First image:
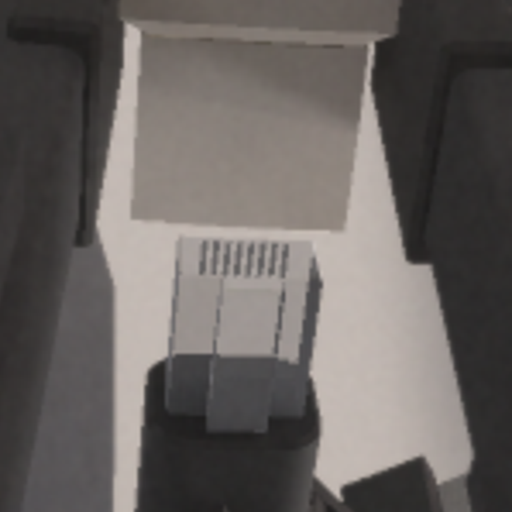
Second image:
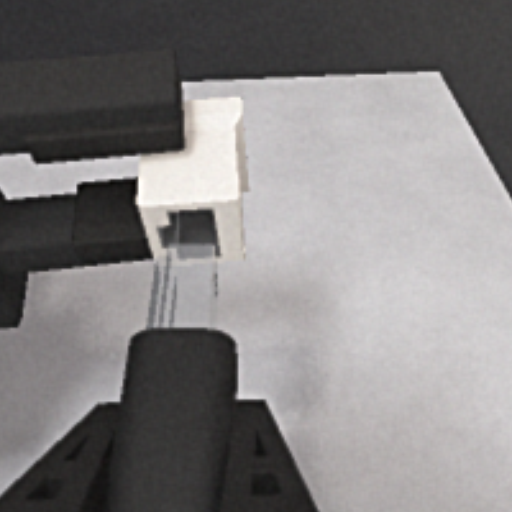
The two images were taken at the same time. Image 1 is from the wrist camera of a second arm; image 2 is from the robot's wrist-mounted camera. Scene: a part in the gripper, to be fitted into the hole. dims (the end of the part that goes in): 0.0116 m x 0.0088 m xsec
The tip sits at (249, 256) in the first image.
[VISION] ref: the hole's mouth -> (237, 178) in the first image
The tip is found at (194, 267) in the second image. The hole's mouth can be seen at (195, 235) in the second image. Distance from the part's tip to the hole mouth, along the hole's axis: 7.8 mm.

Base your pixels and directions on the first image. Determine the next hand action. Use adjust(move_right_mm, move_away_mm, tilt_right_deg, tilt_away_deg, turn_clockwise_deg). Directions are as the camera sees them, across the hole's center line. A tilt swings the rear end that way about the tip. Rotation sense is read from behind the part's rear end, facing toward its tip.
adjust(-1.6, -0.2, 0, 5, -3)
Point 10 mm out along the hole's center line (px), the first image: (227, 276)
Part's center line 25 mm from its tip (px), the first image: (222, 478)
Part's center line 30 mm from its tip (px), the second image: (176, 459)
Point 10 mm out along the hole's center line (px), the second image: (195, 285)
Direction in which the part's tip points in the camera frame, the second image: [-0.03, -0.82, 0.58]
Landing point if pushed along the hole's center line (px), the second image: (194, 228)
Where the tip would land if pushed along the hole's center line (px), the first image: (257, 179)
